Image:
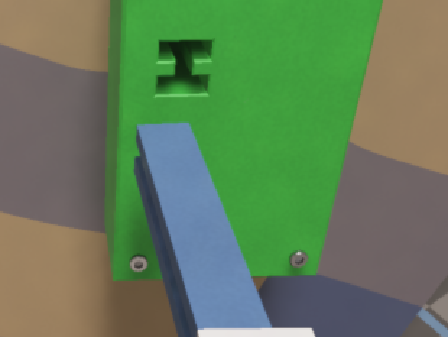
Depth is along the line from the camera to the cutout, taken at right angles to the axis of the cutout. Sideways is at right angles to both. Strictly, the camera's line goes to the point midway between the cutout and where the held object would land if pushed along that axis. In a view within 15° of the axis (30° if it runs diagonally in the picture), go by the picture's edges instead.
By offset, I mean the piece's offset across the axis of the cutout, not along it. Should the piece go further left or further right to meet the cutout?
right

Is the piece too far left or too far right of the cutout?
left

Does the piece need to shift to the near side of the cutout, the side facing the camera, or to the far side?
near

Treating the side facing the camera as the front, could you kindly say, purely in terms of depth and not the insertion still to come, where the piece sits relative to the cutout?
Behind it

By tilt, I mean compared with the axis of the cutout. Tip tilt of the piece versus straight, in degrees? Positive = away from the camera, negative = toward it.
-5°

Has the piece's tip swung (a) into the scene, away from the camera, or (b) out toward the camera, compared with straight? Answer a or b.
b

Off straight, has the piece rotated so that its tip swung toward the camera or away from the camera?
Toward the camera
